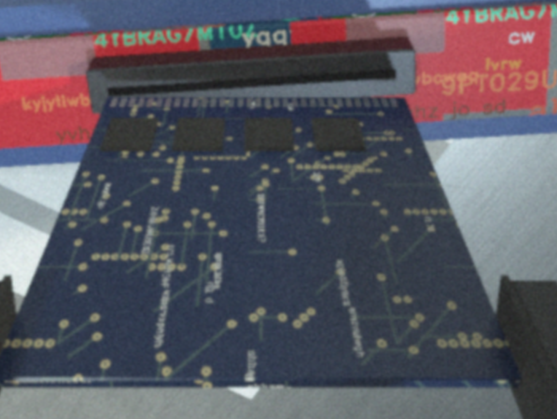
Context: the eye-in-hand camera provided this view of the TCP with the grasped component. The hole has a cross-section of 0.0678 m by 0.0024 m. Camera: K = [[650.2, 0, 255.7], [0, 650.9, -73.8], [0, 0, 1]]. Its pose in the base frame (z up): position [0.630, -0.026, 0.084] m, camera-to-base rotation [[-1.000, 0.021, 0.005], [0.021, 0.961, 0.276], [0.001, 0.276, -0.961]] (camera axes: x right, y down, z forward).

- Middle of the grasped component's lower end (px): [256, 100]
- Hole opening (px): [251, 82]
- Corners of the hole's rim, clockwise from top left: [109, 87], [393, 69], [394, 78], [110, 96]
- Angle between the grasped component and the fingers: 0.0°
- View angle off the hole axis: 29.5°
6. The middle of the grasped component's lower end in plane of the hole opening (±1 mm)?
No
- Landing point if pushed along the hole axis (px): [256, 85]
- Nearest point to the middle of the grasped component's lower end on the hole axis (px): [251, 97]
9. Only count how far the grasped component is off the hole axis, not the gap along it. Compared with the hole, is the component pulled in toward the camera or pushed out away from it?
Pushed out
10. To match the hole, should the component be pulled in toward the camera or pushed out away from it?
Pulled in
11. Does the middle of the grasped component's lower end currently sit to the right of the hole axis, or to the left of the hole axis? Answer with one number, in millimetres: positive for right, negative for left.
1.1
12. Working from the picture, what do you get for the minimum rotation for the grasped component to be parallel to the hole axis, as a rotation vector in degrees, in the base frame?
[0, 0, 0]
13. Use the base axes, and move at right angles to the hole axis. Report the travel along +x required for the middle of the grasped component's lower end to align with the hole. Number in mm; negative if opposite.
1.1
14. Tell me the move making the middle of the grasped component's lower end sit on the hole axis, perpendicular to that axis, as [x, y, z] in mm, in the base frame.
[1.1, -0.7, 0.0]
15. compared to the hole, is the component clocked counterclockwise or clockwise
clockwise
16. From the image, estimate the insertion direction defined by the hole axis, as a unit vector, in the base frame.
[0.00, 0.00, -1.00]
